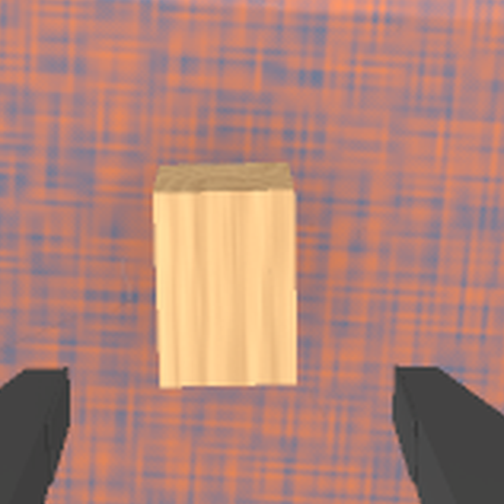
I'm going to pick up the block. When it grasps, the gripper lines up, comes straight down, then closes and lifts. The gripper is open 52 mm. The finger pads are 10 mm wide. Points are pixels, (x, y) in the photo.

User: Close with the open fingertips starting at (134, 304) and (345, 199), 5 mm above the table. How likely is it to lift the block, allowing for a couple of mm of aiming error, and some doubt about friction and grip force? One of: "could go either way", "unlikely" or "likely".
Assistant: likely
